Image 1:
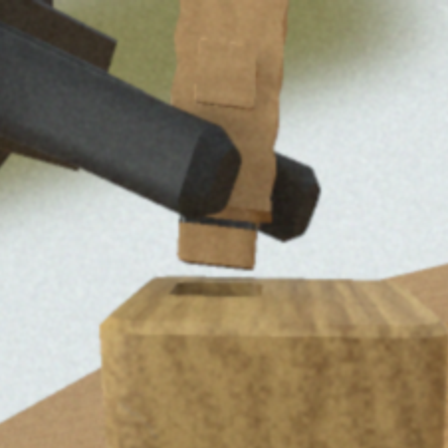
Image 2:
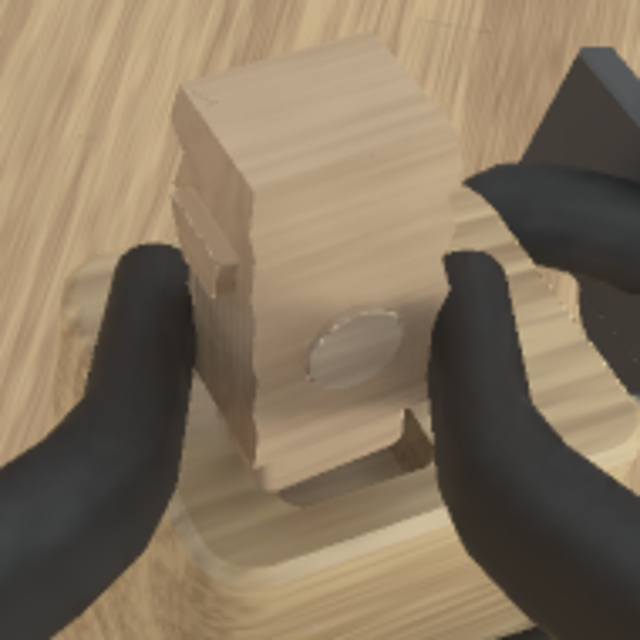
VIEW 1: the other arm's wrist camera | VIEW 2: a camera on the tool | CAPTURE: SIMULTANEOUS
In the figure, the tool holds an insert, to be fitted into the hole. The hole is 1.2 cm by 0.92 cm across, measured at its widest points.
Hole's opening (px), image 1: (217, 289)
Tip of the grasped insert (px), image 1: (217, 265)
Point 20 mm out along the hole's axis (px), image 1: (213, 81)
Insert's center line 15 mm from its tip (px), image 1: (228, 118)
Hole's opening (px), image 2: (337, 435)
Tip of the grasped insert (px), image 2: (309, 428)
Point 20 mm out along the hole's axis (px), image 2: (400, 235)
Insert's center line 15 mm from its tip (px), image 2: (313, 273)
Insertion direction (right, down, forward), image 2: [-0.24, 0.68, 0.69]
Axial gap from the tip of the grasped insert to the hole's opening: 0.0021 m
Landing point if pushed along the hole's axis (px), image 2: (304, 447)
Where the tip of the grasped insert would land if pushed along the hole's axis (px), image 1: (217, 286)

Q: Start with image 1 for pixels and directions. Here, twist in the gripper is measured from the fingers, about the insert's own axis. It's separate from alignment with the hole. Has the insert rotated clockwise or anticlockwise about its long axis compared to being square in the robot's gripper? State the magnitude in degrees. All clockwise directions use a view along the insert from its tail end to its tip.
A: 27 degrees anticlockwise

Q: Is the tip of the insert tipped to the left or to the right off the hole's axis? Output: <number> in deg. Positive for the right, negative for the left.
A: -5

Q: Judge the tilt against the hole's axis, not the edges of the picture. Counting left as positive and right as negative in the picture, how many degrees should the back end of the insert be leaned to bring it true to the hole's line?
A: 5°

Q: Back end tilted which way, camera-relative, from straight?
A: Away from the camera.

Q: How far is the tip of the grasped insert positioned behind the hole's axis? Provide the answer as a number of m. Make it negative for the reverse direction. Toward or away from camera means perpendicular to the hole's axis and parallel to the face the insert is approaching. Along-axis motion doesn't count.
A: 0.0026
